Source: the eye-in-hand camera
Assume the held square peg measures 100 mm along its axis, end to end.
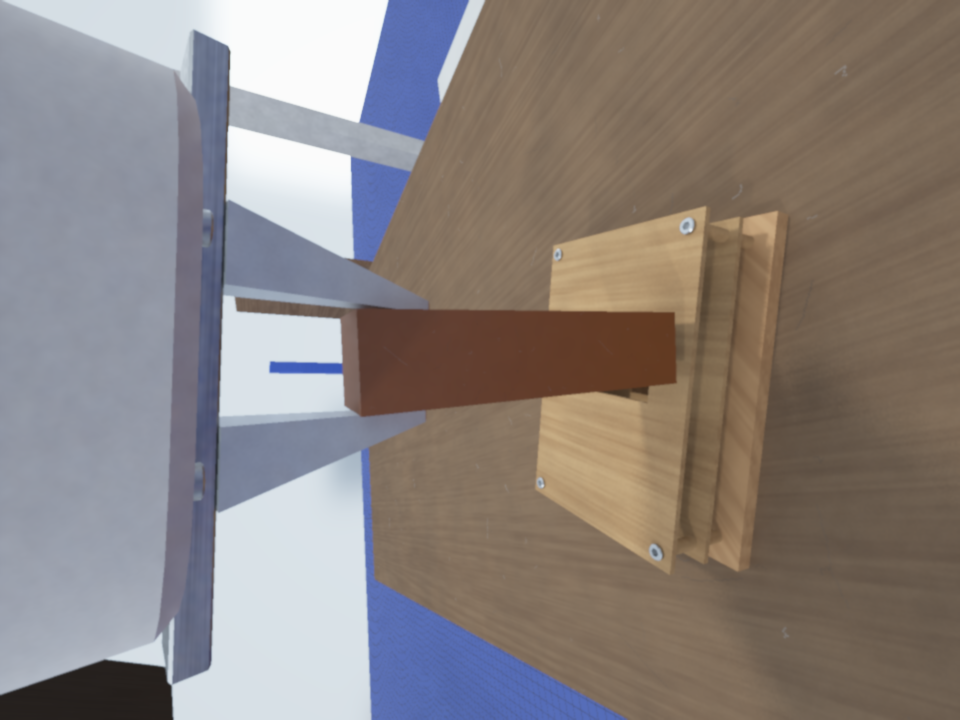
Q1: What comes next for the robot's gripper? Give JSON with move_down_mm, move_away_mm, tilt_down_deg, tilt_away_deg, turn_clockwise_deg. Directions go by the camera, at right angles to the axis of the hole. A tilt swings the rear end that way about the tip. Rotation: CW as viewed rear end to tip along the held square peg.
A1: {"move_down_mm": 6.4, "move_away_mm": 18.4, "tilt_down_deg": -4, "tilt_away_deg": 0, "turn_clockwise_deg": 5}

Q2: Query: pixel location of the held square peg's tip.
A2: (646, 348)

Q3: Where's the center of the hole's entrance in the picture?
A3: (623, 364)

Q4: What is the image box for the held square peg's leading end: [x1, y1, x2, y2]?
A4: [620, 311, 676, 383]

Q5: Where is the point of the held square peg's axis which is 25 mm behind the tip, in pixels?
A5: (591, 351)

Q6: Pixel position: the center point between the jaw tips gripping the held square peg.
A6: (423, 361)

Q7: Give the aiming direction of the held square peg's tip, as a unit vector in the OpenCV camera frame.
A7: [0.89, -0.05, 0.45]

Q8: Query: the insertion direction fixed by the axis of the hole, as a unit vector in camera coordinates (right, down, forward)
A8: [0.89, 0.03, 0.46]

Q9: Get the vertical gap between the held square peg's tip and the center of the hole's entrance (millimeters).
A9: 9

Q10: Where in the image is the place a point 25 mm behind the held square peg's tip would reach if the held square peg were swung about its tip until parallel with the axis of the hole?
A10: (591, 345)

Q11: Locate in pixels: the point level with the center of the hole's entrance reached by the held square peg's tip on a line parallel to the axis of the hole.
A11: (663, 349)
